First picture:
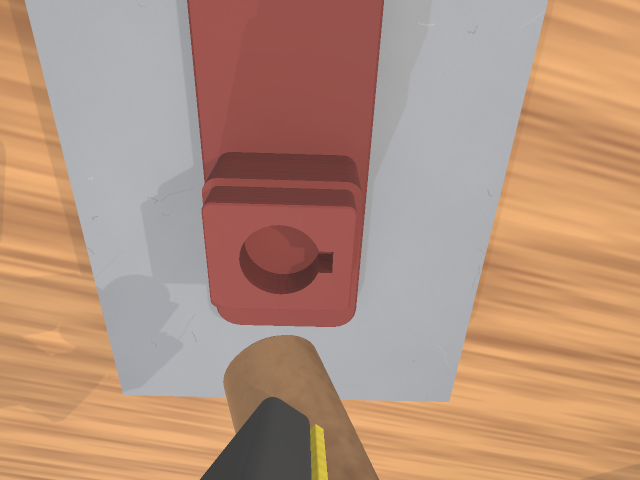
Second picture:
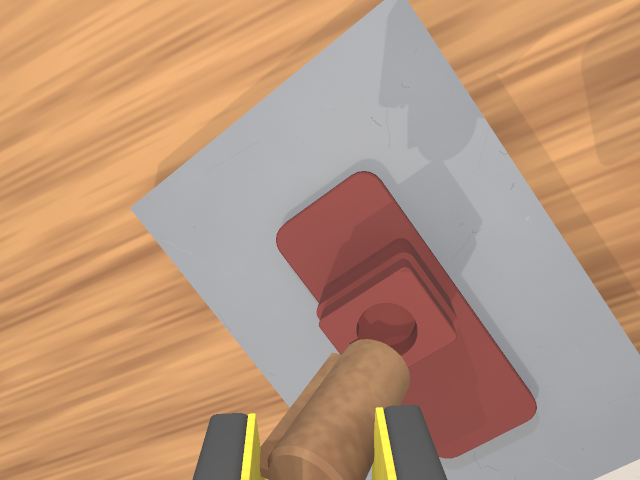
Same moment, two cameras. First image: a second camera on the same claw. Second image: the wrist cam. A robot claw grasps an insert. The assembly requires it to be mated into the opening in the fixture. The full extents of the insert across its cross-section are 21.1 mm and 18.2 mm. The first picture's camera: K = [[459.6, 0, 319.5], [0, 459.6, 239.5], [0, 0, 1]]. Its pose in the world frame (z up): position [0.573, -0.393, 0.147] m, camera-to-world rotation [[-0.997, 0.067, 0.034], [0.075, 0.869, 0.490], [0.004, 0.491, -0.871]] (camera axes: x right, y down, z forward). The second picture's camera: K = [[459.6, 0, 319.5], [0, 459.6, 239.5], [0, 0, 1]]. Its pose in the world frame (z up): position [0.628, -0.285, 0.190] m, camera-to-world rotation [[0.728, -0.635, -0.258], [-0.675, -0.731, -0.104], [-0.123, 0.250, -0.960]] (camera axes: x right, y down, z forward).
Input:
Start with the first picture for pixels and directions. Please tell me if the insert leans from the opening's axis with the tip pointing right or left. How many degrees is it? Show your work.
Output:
Tip at [270, 366]
10 mm back along its center line: [286, 410]
If it were straight, that would be at [265, 410]
The difference has a component of 21.4 px right
At about 5.88 px/mm, that's 21.4 / 5.88 = 3.6 mm
Its rear end leans asin(3.6 / 10) = 21° that way, so its tip points left
Final answer: 21° left
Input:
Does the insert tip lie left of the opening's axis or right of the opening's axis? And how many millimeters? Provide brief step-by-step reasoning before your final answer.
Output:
Tip at [270, 366], opening at [279, 261]
Gap along the axis ≈ 29.5 mm
Pushed straight in, it lands at [281, 278]
Its miss has a component of 3.7 px right
Scale that way ≈ 4.16 px/mm
Offset = 3.7 / 4.16 = 0.9 mm
Final answer: 0.9 mm right
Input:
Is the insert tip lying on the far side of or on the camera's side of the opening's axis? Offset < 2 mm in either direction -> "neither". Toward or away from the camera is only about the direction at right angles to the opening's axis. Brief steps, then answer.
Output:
The first picture: tip at [270, 366], opening at [279, 261]
The second picture: tip at [376, 367], opening at [386, 331]
Let g be the gap along the axis, d the offset away from the first picture's camera, and s the offset to the right in the first picture
s ≈ 0.9 mm
In the first picture it looks 19.9 mm out along the axis: 0.54 g + 0.84 d - 0.01 s = 19.9
In the second picture it looks 9.2 mm out along the axis: 0.43 g - 0.81 d + 0.39 s = 9.2
Solving: g = 29.5 mm, d = 4.7 mm
Final answer: far side
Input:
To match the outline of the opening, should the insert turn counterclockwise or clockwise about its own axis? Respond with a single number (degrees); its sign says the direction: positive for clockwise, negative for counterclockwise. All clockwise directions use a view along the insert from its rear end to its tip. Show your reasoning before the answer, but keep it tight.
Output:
Across its tip, its midline runs from [248, 395] to [293, 336]
Matched to the opening, that would run from [270, 393] to [270, 337]
So it's rolled about 34° clockwise
Final answer: -34
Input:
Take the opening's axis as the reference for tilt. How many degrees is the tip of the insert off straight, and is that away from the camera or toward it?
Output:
3°, toward the camera
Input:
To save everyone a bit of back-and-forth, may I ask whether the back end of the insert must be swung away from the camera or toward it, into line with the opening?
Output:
Toward
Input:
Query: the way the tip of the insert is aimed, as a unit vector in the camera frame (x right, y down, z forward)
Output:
[-0.36, -0.54, 0.76]
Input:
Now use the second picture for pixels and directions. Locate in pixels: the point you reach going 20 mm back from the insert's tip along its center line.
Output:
[345, 420]
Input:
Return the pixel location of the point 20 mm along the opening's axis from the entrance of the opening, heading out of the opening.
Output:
[388, 362]
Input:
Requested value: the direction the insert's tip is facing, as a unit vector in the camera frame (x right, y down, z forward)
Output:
[0.45, -0.36, 0.82]
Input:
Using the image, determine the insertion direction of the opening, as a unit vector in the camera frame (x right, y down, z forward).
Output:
[0.12, -0.25, 0.96]
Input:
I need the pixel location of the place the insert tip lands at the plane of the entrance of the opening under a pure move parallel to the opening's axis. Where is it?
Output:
[377, 319]
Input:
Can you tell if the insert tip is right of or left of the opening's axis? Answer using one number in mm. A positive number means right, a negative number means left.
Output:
-3.0
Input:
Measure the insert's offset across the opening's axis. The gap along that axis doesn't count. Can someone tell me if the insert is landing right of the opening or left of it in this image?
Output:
It's landing left of it.
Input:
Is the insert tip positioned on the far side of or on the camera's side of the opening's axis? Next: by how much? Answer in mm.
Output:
3.9 mm to the camera's side
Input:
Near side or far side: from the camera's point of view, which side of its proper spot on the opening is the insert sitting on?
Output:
Near side
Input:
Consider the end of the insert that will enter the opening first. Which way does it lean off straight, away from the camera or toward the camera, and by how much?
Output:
Toward the camera, 8°
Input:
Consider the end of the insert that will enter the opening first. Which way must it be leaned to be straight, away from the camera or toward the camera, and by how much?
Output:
Away from the camera, 8°
